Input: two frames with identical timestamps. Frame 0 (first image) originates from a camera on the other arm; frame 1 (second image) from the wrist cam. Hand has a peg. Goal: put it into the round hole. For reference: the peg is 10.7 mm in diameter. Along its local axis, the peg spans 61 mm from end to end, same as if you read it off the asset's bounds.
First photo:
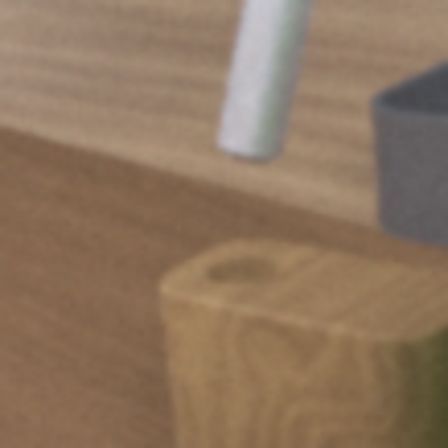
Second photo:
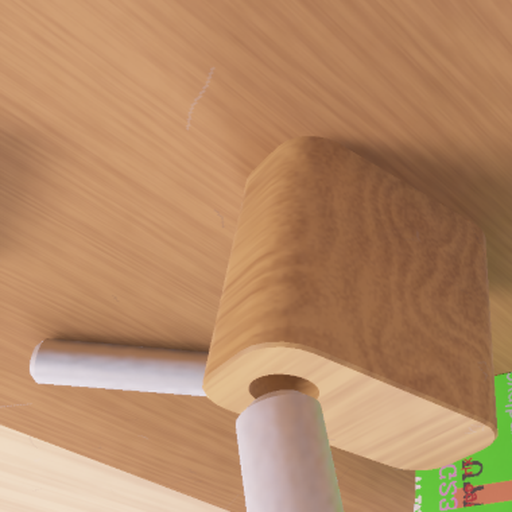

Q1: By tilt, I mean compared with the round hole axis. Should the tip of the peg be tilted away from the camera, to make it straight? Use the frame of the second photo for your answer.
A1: No
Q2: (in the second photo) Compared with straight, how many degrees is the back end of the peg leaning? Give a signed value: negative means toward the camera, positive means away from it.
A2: -4°
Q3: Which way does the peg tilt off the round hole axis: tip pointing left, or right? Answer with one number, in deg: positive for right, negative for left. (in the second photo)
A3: -16
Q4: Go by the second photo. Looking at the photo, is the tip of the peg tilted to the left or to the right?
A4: To the left.
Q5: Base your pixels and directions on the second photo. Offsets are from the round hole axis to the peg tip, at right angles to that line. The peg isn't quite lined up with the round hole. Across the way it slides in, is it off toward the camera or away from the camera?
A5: toward
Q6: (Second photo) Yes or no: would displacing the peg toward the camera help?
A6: No
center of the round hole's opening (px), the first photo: (242, 270)
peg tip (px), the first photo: (247, 156)
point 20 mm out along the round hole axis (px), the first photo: (230, 146)
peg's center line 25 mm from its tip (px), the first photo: (278, 6)
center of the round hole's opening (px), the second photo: (284, 391)
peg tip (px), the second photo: (277, 406)
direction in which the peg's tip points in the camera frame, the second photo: [-0.28, -0.70, 0.65]
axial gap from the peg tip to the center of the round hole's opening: 12 mm
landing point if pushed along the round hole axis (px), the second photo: (289, 324)
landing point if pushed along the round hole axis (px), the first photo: (254, 226)
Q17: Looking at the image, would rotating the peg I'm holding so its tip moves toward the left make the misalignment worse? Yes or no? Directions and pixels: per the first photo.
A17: Yes
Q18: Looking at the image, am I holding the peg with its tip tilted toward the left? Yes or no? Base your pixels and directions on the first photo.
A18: Yes
